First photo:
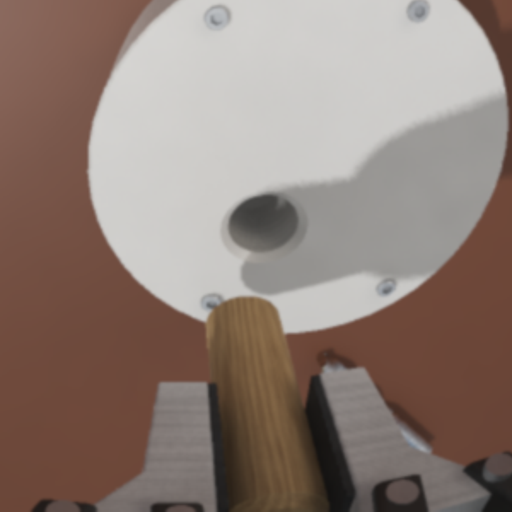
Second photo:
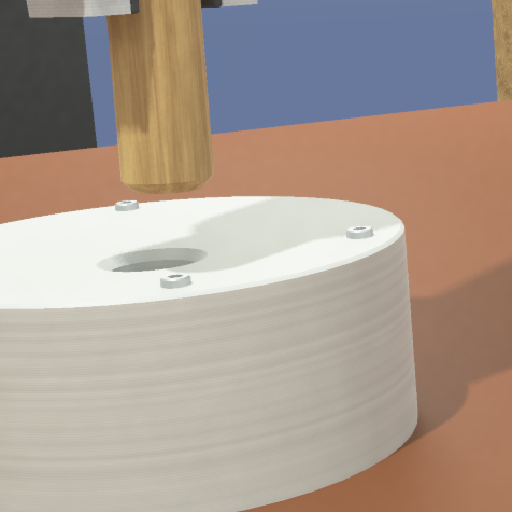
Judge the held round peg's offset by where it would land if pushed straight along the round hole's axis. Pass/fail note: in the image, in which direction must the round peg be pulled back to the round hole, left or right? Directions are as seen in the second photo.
Left
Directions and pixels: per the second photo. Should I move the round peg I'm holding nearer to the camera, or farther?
I should move it farther.
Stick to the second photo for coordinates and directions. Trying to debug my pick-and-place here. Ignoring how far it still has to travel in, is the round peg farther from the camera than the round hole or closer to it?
Closer
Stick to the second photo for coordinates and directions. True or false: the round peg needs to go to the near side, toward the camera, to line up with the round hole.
False
